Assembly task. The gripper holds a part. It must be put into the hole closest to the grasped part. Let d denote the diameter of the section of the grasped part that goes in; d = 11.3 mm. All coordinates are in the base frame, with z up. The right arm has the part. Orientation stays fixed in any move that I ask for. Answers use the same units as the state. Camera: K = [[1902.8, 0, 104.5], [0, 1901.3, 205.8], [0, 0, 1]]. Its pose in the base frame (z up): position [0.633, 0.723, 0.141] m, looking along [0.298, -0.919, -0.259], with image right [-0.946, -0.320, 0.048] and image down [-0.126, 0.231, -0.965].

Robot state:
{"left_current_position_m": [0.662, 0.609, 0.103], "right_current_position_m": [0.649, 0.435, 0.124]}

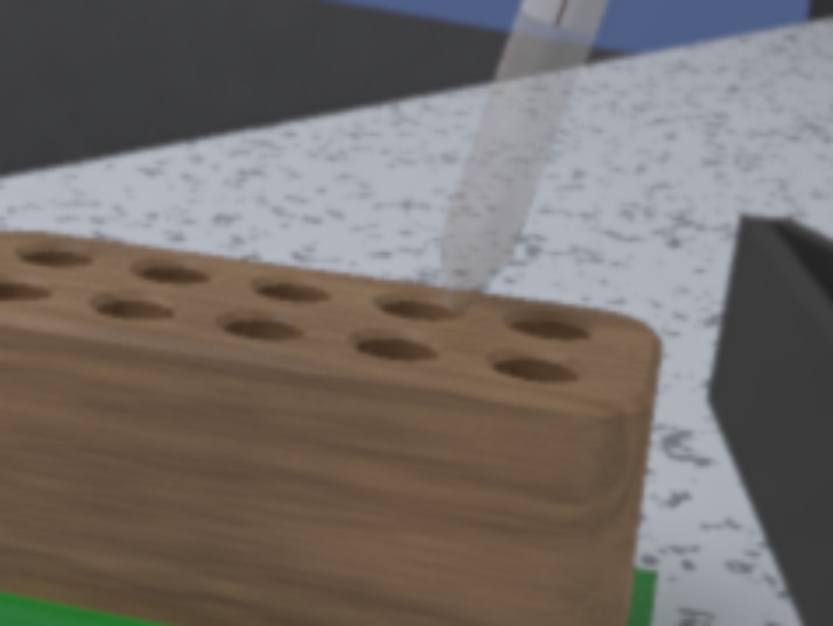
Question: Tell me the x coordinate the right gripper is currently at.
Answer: 0.649
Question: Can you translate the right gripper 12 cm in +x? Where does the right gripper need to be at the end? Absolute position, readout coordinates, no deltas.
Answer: [0.769, 0.435, 0.124]
